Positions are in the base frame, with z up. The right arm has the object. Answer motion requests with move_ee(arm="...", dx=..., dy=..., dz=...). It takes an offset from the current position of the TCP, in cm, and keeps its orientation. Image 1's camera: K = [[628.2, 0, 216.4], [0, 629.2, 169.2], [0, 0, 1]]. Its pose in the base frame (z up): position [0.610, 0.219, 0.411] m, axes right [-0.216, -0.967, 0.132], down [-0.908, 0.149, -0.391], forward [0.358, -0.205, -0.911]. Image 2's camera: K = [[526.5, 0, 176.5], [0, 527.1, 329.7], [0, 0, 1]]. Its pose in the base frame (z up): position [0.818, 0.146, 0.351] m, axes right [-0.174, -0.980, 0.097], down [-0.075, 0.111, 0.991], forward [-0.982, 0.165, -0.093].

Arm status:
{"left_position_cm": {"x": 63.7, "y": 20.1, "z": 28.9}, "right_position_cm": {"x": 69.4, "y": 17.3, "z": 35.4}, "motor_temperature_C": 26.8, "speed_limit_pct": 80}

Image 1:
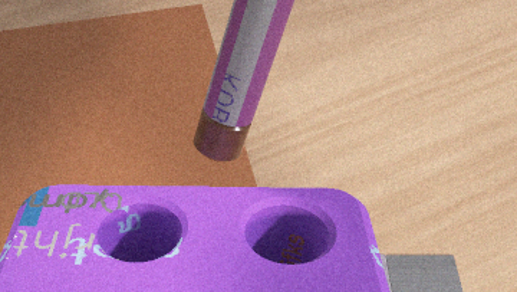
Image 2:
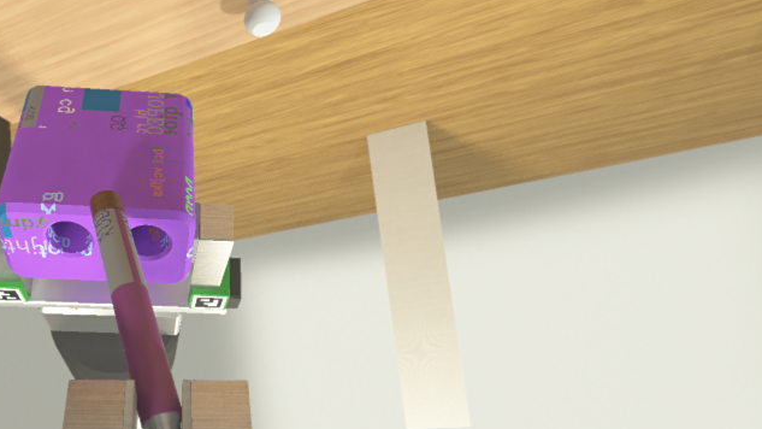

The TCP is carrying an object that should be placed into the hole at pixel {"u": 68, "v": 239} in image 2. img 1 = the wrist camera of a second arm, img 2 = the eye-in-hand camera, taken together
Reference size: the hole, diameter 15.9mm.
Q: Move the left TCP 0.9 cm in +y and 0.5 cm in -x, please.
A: move_ee(arm="left", dx=-0.5, dy=0.9, dz=0.0)
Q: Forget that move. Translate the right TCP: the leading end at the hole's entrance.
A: move_ee(arm="right", dx=-1.6, dy=1.9, dz=0.6)
